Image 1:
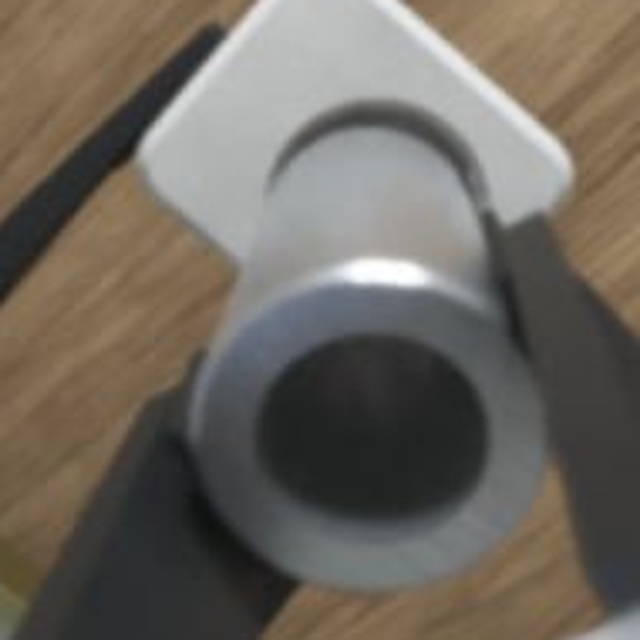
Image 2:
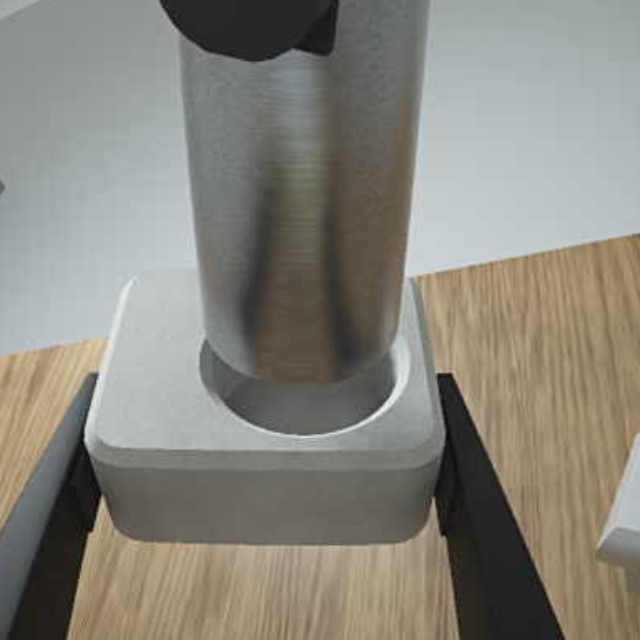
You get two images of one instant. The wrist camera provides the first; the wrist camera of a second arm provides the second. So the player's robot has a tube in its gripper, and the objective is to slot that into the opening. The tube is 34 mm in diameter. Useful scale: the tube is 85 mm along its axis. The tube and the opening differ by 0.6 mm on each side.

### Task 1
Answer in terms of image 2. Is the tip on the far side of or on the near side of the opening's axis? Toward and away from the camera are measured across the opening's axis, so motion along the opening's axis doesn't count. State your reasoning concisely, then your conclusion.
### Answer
Image 2: tip at (301, 315), opening at (304, 356)
Image 1: tip at (368, 230), opening at (377, 211)
Let g be the gap along the axis, d the offset away from image 2's camera, and s the offset to the right in image 2
s ≈ -0.6 mm
In image 2 it looks 7.1 mm out along the axis: 0.72 g + 0.7 d = 7.1
In image 1 it looks 3.1 mm out along the axis: 0.21 g - 0.72 d + 0.66 s = 3.1
Solving: g = 11.4 mm, d = -1.5 mm
Final answer: near side
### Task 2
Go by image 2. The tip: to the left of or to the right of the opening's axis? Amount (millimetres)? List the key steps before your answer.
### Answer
Tip at (301, 315), opening at (304, 356)
Gap along the axis ≈ 11.3 mm
Pushed straight in, it lands at (301, 362)
Its miss has a component of 3.2 px left
Scale that way ≈ 5.43 px/mm
Offset = 3.2 / 5.43 = 0.6 mm
Final answer: left, 0.6 mm
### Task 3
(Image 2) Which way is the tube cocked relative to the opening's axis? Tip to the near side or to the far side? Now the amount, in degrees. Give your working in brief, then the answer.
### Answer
If it were straight, the tube would be seen about 49° from end-on
It's seen about 49° from end-on
Its back end leans 49 - 49 = 0°
Final answer: 0 deg
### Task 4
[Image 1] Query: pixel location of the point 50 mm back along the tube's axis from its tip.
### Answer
(370, 326)
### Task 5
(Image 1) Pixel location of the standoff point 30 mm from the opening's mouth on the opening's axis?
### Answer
(378, 254)
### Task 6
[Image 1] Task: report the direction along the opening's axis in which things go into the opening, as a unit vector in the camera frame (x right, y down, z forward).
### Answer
[0.00, -0.09, 1.00]
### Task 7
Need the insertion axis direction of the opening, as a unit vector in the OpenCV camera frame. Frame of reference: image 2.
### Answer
[0.00, 0.77, 0.64]
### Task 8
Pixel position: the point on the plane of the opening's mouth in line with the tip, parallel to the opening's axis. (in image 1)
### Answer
(368, 215)
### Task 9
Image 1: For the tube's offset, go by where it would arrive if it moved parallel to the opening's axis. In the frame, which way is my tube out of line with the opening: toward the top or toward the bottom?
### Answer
bottom
